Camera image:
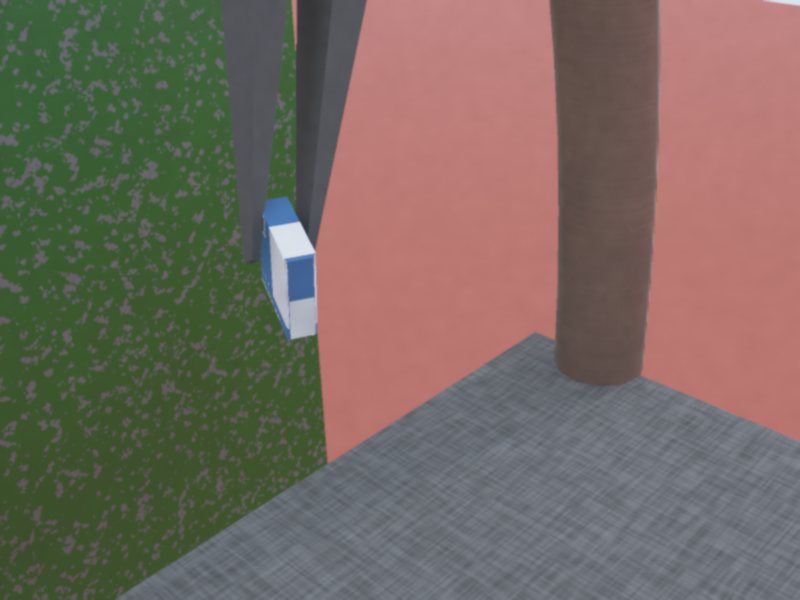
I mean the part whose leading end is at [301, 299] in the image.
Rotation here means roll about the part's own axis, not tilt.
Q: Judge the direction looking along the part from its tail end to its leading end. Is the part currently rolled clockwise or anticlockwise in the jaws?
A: Clockwise
